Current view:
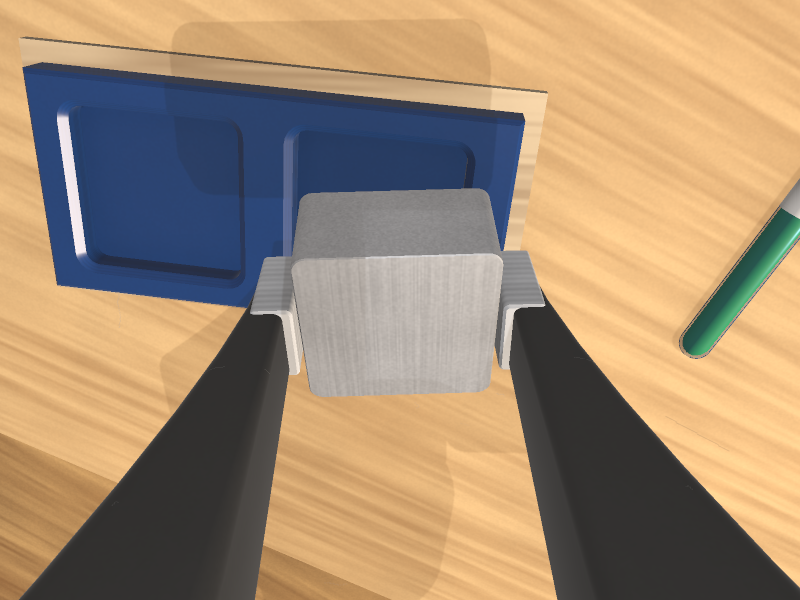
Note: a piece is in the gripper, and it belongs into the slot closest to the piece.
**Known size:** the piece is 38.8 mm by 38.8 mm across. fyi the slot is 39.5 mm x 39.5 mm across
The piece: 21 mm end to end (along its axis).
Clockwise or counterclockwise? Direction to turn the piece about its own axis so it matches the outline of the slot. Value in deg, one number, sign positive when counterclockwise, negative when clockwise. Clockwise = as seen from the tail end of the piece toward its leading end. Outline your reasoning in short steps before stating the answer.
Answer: Across its leading end, its midline runs from (308, 266) to (484, 261)
Matched to the slot, that would run from (307, 260) to (483, 267)
So it's rolled about 5° counterclockwise
Final answer: -5
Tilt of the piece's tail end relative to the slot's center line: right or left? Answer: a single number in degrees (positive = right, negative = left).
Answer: 10
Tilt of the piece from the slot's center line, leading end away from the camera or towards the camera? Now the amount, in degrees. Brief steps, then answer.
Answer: Leading end at (396, 263)
20 mm back along its center line: (398, 328)
If it were straight, that would be at (386, 305)
The difference has a component of 20.8 px away from the camera
At about 4.45 px/mm, that's 20.8 / 4.45 = 4.7 mm
Its tail end leans asin(4.7 / 20) = 14° that way, so its leading end points towards the camera
Final answer: towards, 14°
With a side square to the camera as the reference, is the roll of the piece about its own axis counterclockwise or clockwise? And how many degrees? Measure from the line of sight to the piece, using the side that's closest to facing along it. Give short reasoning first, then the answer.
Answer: Across its leading end, its midline runs from (308, 266) to (484, 261)
Square to the camera, that would run from (308, 266) to (484, 260)
So it's rolled about 0°
Final answer: 0°
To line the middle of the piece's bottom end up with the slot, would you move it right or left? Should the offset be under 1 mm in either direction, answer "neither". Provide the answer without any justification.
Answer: left
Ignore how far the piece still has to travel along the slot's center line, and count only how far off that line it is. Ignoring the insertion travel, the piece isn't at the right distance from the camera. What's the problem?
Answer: It's too far from the camera.
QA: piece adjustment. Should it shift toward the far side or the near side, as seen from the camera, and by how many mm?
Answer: Near side, 2.8 mm
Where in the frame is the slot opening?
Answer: (373, 224)
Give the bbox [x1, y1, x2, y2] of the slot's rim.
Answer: [289, 130, 469, 308]
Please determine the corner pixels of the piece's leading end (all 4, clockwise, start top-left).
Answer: (297, 192), (490, 187), (478, 323), (316, 328)
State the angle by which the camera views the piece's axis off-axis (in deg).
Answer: 40°
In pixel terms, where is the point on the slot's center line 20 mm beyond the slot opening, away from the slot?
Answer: (361, 258)
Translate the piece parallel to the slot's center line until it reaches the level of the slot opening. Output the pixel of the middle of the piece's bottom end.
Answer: (400, 244)
